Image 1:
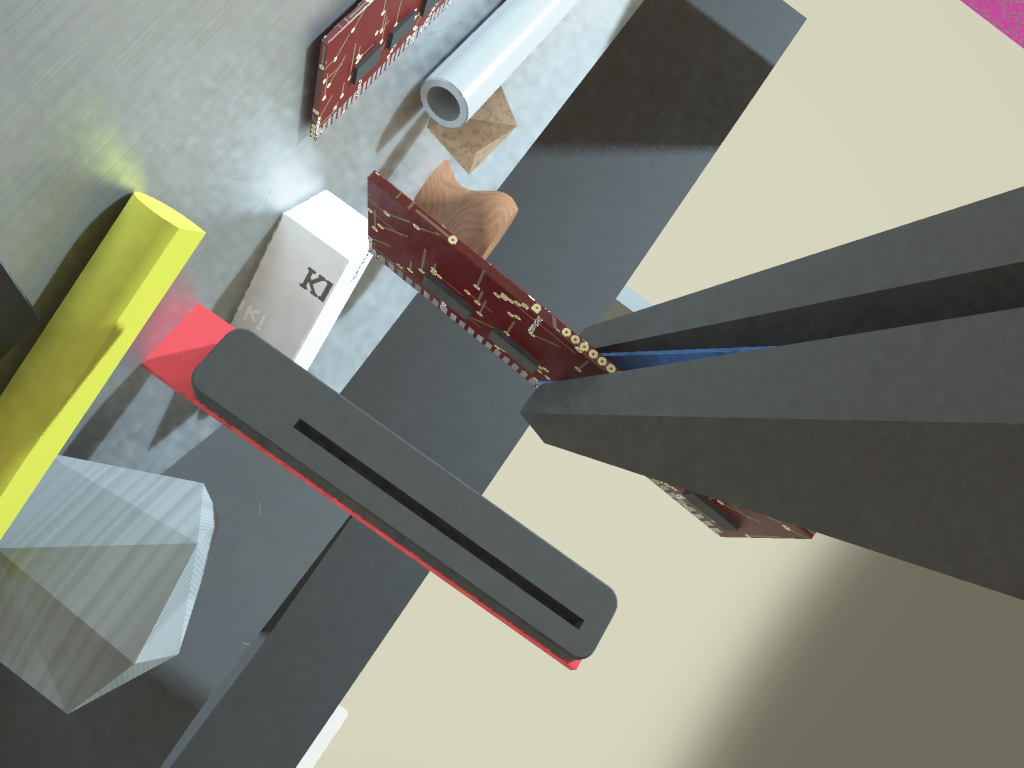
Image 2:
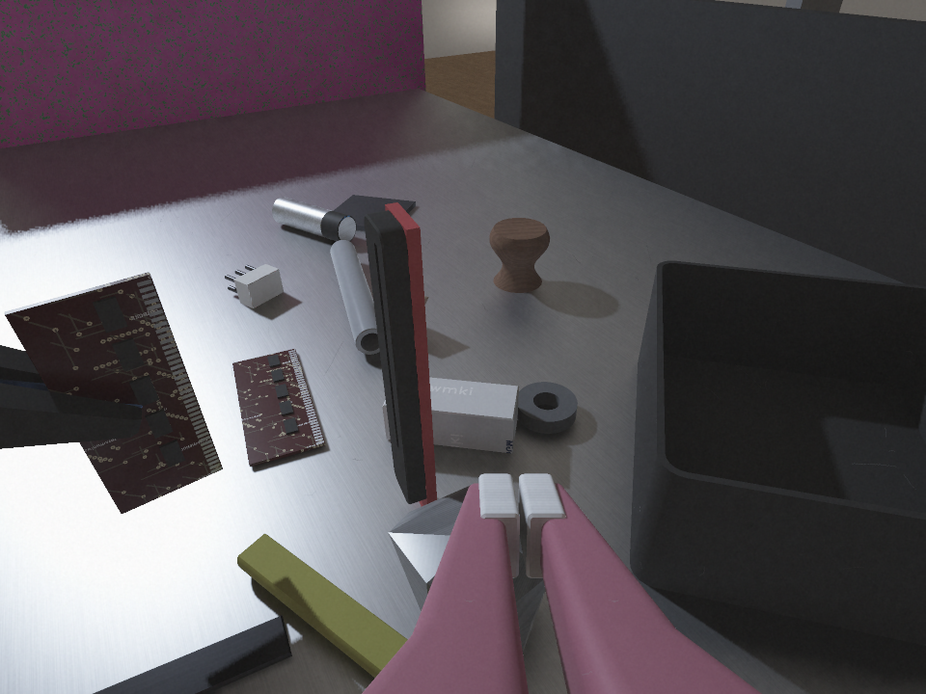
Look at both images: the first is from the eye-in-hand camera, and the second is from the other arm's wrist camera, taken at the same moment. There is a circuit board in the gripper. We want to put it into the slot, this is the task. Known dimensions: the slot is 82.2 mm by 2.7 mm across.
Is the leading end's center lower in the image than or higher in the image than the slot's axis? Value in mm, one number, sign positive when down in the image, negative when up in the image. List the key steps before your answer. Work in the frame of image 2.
Leading end at (191, 383), slot at (388, 359)
Gap along the axis ≈ 60.3 mm
Pushed straight in, it lands at (375, 339)
Its miss has a component of 22.3 px up in the image
Scale that way ≈ 2.96 px/mm
Offset = 22.3 / 2.96 = 7.5 mm
Answer: -7.5
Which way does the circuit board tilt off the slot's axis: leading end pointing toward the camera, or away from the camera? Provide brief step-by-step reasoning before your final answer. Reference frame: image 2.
Leading end at (191, 383)
10 mm back along its center line: (157, 396)
If it were straight, that would be at (157, 392)
The difference has a component of 1.0 px toward the camera
At about 0.6 px/mm, that's 1.0 / 0.6 = 1.7 mm
Its tail end leans asin(1.7 / 10) = 10° that way, so its leading end points away from the camera
Answer: away
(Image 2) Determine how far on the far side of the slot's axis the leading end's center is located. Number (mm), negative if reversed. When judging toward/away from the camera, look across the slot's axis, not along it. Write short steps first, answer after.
Image 2: leading end at (191, 383), slot at (388, 359)
Image 1: leading end at (547, 391), slot at (440, 524)
Let g be the gap along the axis, d the offset away from image 2's camera, and s the offset downward in image 2
s ≈ -7.5 mm
In image 2 it looks 61.6 mm out along the axis: 0.98 g + 0.19 d = 61.6
In image 1 it looks -5.2 mm across the axis (down is positive): -0.77 d - 0.64 s = -5.2
Solving: g = 60.3 mm, d = 13.0 mm
Answer: 13.0
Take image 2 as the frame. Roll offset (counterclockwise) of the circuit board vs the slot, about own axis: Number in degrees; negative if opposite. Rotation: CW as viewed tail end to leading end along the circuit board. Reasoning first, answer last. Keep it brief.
Across its leading end, its midline runs from (152, 278) to (221, 464)
Matched to the slot, that would run from (150, 275) to (223, 468)
So it's rolled about 3° clockwise
Answer: -3
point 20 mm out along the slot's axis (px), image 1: (459, 507)
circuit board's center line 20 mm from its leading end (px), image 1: (572, 372)
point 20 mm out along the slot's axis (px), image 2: (327, 374)
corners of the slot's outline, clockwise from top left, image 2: (374, 244), (376, 248), (399, 449), (397, 444)
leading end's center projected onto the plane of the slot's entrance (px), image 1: (469, 470)
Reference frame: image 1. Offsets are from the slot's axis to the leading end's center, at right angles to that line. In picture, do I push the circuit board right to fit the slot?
No
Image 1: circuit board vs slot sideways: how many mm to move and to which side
6.8 mm, left
